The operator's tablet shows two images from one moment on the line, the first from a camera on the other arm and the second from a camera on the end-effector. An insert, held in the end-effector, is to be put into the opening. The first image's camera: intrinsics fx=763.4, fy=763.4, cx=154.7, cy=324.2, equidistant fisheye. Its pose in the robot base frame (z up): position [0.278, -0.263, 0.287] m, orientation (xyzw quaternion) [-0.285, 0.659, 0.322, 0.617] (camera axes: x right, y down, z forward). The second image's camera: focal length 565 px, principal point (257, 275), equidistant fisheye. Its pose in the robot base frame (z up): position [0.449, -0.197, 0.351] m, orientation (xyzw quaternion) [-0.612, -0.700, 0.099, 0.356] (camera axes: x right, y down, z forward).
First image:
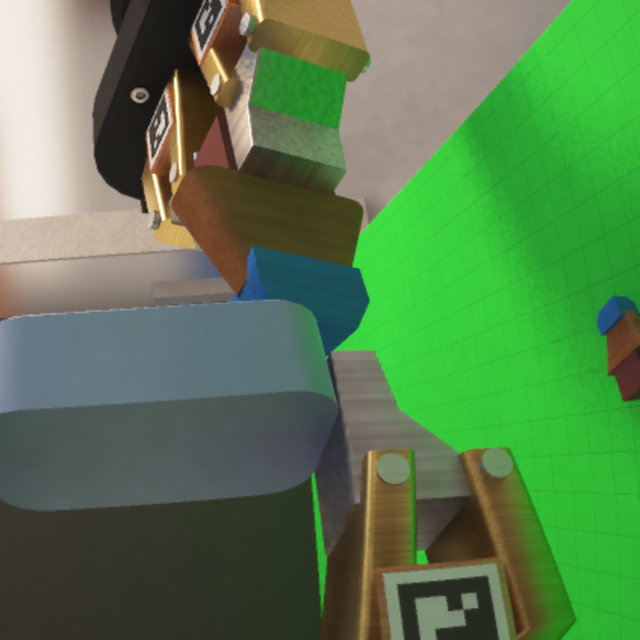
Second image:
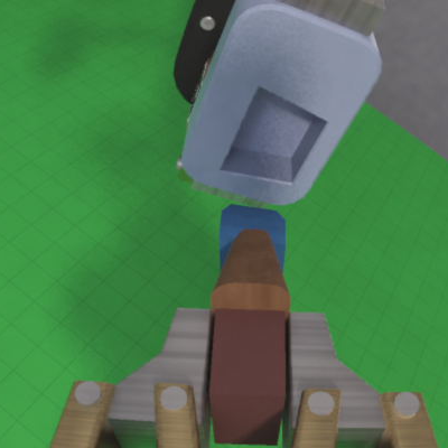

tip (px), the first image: (303, 340)
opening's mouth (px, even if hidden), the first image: (188, 374)
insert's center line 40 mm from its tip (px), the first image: (264, 184)
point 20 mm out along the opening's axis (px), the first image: (176, 279)
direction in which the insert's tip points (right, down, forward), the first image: [0.08, 0.79, -0.61]
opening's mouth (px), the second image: (274, 143)
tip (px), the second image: (253, 228)
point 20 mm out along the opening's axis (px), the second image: (273, 203)
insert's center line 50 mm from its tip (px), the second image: (246, 419)
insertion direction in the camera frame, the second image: [0.03, -0.78, 0.63]
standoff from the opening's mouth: 7.2 mm
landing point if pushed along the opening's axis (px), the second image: (254, 207)
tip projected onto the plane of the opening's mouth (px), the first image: (312, 375)

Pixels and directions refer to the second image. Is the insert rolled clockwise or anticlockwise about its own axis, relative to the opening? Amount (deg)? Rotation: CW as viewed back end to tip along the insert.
anticlockwise, 19°

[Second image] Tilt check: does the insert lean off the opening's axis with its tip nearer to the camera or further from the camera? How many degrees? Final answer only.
0°

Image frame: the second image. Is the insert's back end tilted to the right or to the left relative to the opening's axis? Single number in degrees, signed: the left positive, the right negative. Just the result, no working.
-1

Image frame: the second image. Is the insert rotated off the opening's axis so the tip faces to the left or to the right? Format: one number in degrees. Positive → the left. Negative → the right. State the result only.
1

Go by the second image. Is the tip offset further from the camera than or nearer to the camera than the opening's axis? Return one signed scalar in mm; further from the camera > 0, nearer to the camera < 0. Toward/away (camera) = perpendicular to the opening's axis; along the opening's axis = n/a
20.6

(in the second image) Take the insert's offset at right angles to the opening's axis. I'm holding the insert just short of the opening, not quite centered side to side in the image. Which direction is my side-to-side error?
Leftward.

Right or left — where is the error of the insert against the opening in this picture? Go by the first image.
Right

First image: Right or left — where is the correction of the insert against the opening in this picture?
Left
